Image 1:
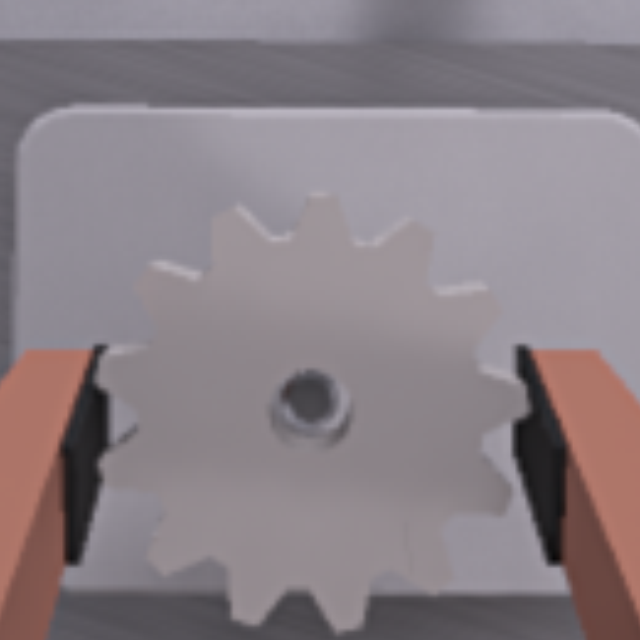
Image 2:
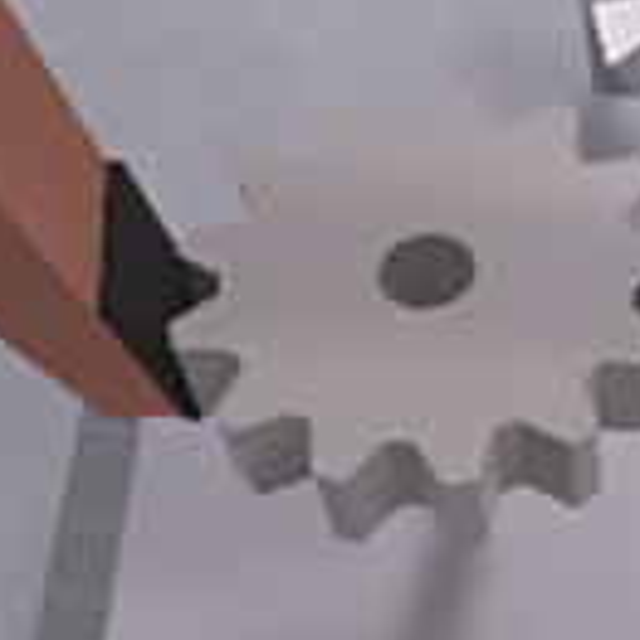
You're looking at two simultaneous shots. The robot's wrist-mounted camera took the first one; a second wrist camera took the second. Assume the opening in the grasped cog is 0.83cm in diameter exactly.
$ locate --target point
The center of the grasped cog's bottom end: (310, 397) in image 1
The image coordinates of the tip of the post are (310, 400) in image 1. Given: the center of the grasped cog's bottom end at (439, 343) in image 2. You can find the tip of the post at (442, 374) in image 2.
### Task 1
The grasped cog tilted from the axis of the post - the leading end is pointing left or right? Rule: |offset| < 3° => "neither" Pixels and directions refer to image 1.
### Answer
neither

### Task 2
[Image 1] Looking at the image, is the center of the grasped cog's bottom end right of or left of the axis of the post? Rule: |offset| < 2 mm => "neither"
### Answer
neither
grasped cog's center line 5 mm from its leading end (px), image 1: (310, 405)
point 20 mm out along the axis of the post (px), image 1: (312, 435)
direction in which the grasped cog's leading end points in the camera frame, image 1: [0.01, 0.05, 1.00]
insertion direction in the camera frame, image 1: [0.00, 0.05, 1.00]
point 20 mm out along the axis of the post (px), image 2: (415, 206)
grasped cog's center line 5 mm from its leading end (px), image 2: (432, 303)
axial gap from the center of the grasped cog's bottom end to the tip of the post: 3.2 mm
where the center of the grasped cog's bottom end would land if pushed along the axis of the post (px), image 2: (443, 366)
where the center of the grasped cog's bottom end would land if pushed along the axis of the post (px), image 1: (309, 392)

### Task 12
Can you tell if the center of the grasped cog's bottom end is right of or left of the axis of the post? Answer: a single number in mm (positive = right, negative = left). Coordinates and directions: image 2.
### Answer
0.1
